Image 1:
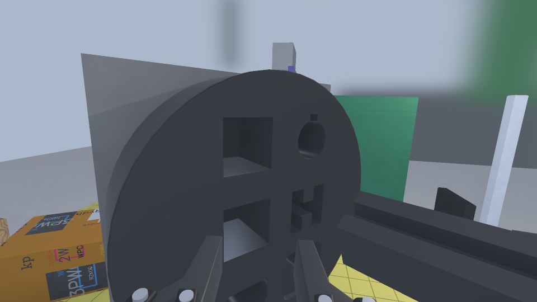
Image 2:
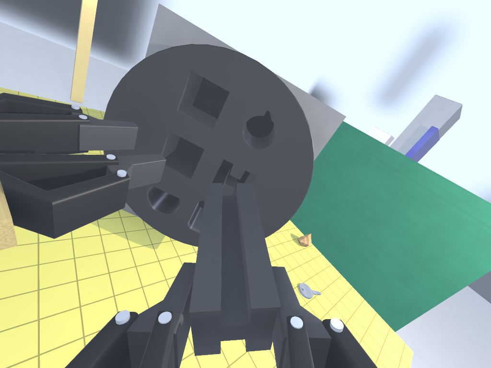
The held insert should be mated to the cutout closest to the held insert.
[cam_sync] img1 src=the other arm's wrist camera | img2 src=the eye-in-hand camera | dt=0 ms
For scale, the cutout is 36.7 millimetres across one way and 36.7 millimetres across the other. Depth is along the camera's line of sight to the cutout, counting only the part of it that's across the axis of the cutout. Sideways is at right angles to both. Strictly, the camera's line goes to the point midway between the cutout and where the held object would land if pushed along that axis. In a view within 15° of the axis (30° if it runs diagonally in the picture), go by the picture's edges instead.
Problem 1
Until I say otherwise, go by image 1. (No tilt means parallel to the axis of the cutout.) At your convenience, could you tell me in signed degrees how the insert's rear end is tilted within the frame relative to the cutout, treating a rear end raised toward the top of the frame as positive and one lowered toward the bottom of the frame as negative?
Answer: +5.9°
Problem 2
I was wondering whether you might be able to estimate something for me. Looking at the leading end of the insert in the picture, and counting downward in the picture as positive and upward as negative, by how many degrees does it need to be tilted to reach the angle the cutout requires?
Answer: -5.9°
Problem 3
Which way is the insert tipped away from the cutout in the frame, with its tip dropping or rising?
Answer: dropping
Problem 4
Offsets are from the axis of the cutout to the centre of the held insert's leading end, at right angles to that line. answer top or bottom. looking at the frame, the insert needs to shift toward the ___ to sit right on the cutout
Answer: bottom
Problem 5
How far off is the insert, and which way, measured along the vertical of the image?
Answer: 2.8 mm toward the top
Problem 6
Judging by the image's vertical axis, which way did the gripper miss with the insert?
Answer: Up
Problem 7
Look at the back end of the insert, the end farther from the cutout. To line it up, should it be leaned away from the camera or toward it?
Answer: Toward it
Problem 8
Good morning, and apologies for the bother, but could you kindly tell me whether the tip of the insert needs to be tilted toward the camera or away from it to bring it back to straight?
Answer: Away
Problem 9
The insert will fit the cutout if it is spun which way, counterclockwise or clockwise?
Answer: clockwise
